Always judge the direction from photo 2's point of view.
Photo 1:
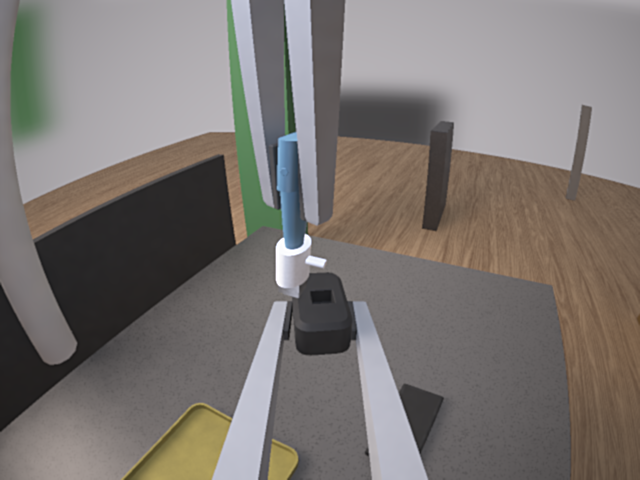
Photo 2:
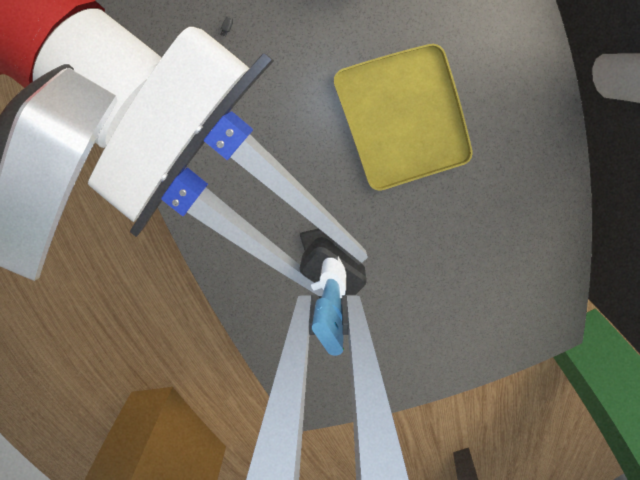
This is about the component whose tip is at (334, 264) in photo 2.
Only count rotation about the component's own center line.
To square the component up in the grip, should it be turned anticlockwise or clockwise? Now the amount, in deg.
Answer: clockwise, 26°
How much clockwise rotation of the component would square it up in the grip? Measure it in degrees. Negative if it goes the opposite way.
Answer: 26
